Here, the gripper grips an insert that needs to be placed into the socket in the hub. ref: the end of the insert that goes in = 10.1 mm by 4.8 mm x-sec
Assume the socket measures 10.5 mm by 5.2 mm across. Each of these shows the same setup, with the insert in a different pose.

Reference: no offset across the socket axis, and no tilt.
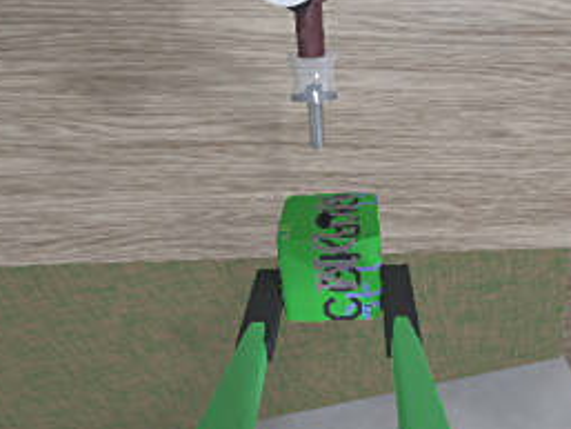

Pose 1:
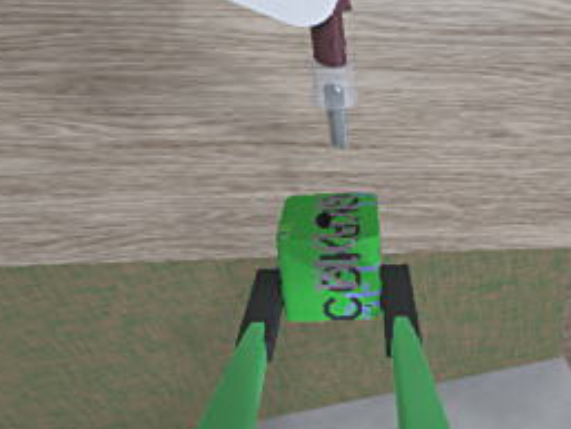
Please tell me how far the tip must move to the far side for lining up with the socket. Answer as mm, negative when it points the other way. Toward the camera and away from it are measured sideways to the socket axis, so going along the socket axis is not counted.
-5.1
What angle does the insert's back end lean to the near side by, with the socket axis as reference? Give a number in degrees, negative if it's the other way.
10.3
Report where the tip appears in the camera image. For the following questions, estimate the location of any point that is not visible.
[339, 142]

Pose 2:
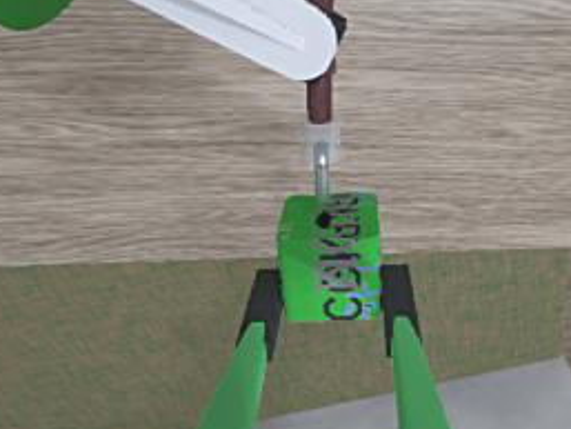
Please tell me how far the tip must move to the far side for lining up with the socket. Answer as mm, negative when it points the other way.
-3.3
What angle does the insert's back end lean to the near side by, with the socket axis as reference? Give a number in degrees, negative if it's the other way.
-0.9
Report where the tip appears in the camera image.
[322, 198]

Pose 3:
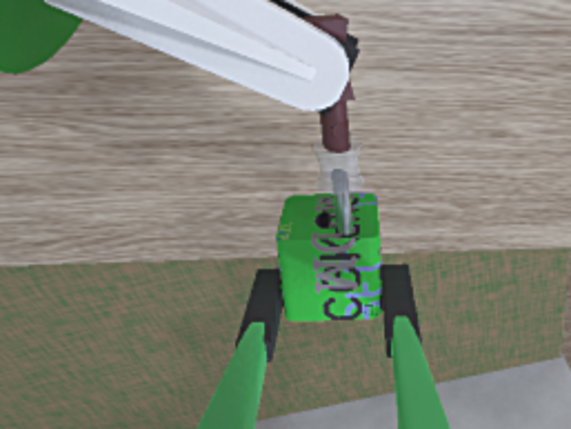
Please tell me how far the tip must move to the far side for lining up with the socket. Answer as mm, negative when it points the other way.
8.7
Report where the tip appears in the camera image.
[344, 227]

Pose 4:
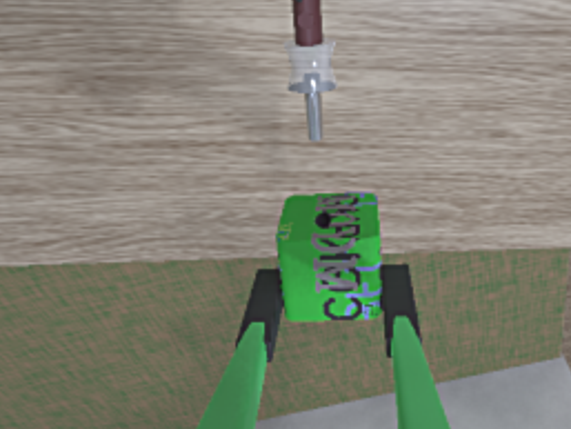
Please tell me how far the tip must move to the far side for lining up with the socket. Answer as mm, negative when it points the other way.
2.9
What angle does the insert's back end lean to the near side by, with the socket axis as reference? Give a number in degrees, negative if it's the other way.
-0.1
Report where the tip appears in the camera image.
[315, 136]
